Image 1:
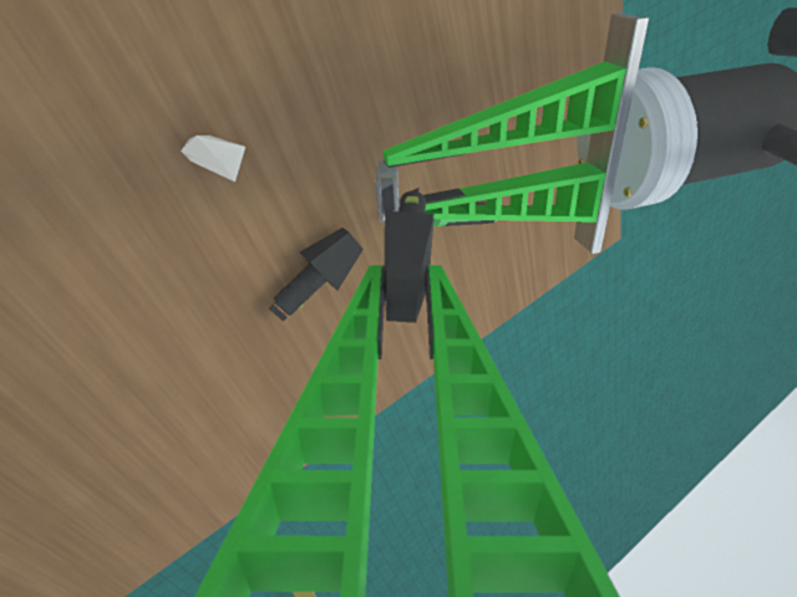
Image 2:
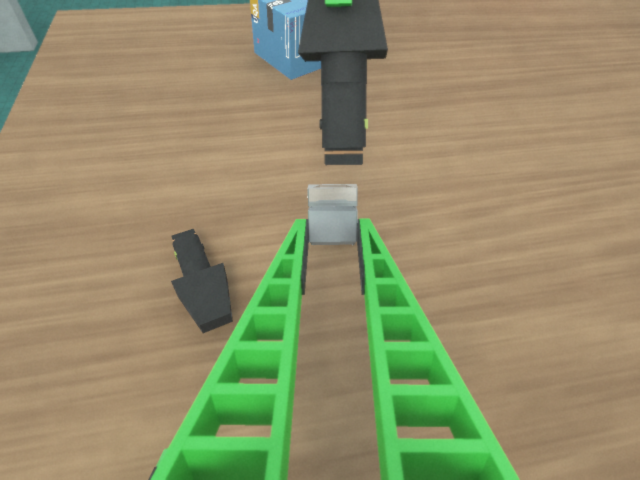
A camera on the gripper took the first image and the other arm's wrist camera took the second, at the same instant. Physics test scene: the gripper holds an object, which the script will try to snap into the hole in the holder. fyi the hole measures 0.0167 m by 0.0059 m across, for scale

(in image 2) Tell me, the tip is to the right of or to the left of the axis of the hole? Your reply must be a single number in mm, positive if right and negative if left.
4.4
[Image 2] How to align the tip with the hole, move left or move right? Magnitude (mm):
left, 4.4 mm
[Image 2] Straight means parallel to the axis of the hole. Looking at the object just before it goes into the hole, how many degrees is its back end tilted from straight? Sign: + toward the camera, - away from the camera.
-4°
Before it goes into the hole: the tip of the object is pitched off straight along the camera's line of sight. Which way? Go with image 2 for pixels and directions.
Toward the lens
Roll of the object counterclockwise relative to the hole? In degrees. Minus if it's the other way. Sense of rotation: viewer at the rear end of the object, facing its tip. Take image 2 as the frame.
-5
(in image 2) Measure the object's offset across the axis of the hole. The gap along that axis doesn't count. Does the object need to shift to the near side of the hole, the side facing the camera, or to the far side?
far
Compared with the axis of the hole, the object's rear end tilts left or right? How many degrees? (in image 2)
0 degrees
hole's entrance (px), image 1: (387, 201)
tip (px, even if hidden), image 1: (413, 201)
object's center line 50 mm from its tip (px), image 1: (405, 269)
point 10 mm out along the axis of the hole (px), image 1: (387, 212)
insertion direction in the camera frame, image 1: [0.01, -0.60, 0.80]
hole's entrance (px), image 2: (332, 186)
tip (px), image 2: (344, 164)
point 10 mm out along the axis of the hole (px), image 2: (332, 161)
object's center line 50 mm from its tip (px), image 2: (343, 15)
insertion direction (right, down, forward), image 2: [0.01, 0.95, 0.31]
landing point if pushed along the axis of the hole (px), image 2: (343, 191)
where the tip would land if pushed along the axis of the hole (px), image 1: (412, 191)
